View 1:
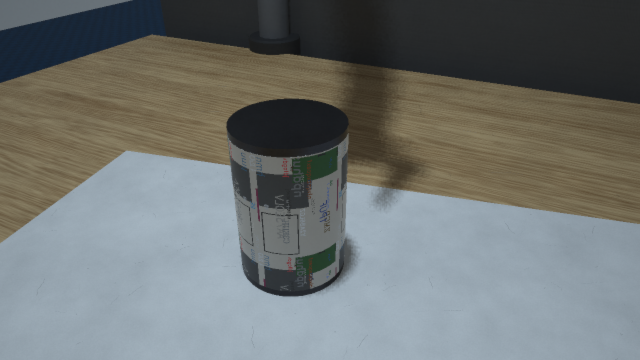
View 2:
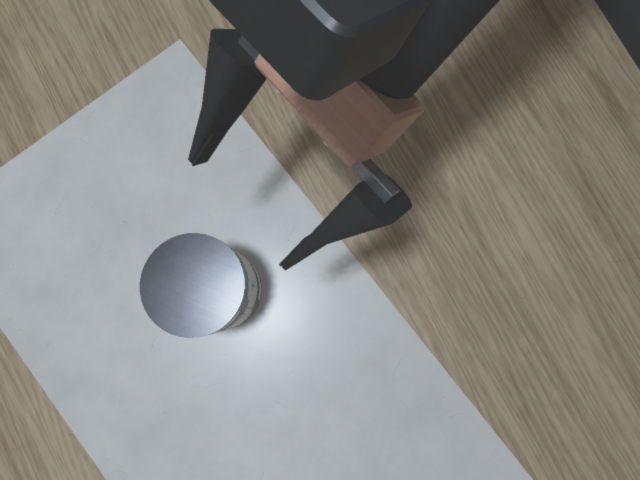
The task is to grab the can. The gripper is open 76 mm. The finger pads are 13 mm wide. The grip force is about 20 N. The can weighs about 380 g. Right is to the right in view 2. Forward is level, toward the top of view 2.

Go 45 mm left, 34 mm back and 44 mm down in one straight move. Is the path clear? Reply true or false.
true
